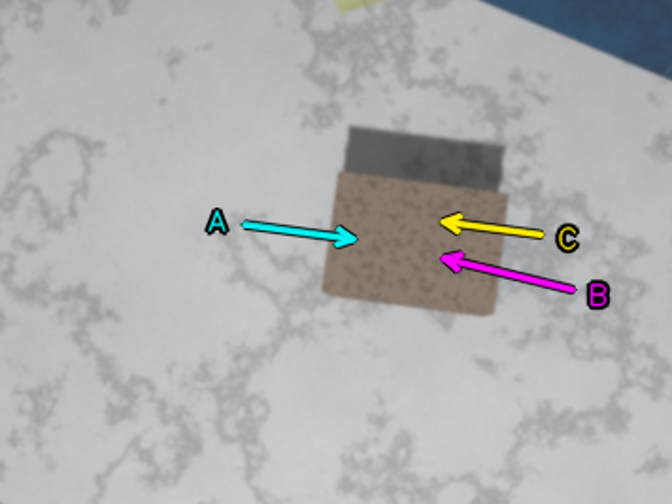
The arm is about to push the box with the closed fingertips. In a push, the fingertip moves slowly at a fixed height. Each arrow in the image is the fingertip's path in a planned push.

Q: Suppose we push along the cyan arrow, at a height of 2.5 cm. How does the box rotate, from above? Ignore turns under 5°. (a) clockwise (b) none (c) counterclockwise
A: b

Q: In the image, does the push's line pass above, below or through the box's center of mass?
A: Through it

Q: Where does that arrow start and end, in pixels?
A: From (245, 224) to (352, 239)
